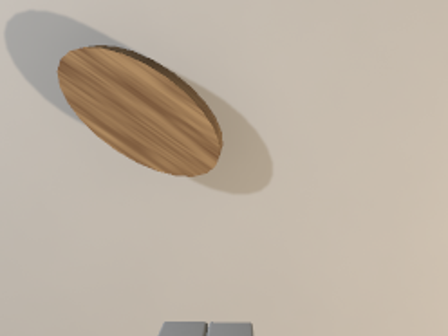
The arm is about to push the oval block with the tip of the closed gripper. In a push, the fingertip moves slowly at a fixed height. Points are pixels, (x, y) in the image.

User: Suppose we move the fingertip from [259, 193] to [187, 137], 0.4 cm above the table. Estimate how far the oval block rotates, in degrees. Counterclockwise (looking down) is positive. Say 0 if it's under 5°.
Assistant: 0
